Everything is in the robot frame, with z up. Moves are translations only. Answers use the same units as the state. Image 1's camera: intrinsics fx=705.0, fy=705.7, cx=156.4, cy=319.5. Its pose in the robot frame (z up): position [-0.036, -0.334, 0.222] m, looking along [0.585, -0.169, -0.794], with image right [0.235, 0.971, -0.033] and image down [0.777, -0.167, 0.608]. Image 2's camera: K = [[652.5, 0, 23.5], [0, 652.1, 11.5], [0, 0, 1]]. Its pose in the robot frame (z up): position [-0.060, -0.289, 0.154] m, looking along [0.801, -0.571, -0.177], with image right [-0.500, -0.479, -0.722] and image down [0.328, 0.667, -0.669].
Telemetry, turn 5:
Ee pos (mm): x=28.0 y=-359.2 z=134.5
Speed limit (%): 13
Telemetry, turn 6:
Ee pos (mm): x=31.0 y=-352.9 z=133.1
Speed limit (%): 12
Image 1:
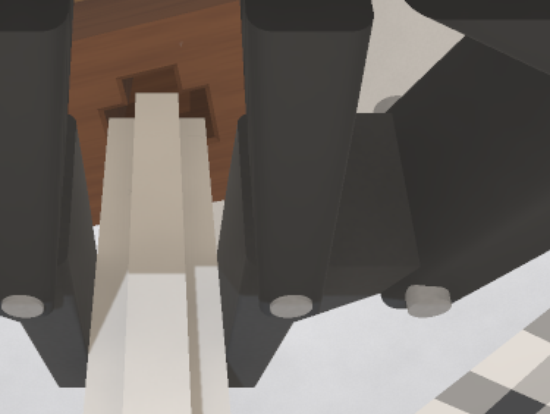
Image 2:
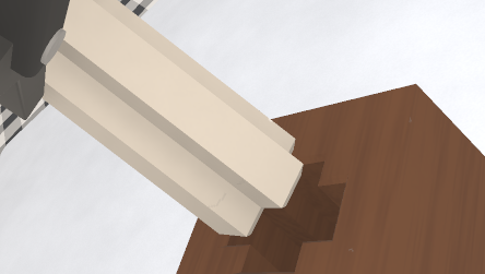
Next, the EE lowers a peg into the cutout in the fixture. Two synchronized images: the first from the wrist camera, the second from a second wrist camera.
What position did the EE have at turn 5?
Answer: x=28.0 y=-359.2 z=134.5
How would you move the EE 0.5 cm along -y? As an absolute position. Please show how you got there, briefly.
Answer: Now at x=31.0 y=-352.9 z=133.1
Move by x=0.0 y=-5.0 z=0.0
x: 31.0 + 0.0 = 31.0
y: -352.9 - 5.0 = -357.9
z: 133.1 + 0.0 = 133.1
Answer: x=31.0 y=-357.9 z=133.1
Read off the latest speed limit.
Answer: 12%
